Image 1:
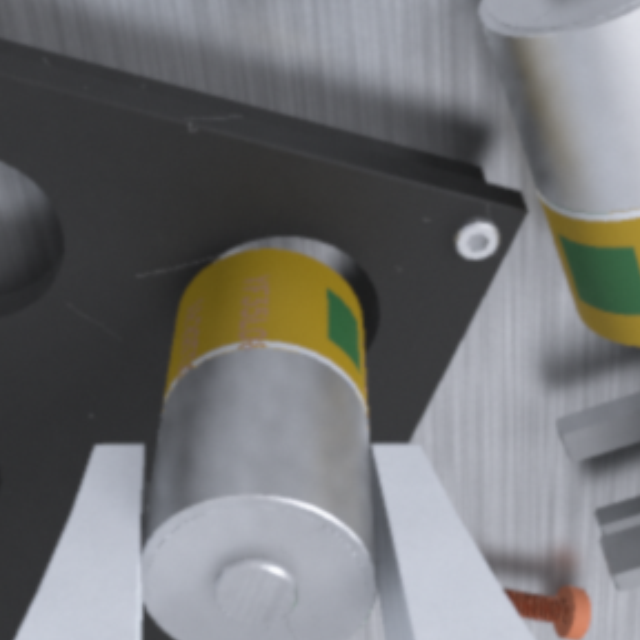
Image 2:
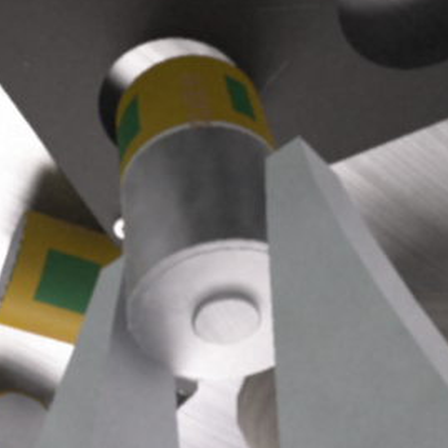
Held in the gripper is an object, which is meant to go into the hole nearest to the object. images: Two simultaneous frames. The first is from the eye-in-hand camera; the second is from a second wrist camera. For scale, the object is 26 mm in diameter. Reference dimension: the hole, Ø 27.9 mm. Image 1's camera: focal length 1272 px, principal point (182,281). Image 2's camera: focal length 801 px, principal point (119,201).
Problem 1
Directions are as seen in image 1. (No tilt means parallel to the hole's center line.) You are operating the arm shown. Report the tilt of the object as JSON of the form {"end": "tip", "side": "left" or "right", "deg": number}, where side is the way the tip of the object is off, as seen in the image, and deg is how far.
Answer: {"end": "tip", "side": "right", "deg": 3}

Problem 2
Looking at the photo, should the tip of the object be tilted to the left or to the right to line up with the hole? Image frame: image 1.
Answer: To the left.

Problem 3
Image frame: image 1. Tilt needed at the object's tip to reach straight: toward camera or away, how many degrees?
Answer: Toward, 2°

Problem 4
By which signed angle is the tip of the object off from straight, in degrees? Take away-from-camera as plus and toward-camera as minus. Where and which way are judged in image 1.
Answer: +2°

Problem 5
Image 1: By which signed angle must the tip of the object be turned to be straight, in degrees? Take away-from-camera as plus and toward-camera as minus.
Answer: -2°

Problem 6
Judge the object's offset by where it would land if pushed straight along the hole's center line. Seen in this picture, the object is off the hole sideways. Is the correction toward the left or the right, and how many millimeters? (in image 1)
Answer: Toward the right, 2.0 mm

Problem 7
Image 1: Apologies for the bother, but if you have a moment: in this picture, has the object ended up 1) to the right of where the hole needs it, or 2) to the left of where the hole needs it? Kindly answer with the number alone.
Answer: 2

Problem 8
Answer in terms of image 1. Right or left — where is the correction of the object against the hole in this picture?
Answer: Right

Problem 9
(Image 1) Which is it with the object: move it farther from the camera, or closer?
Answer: Move it farther from the camera, 1.8 mm.

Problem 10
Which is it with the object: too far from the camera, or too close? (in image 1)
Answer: Too close to the camera, 1.8 mm.
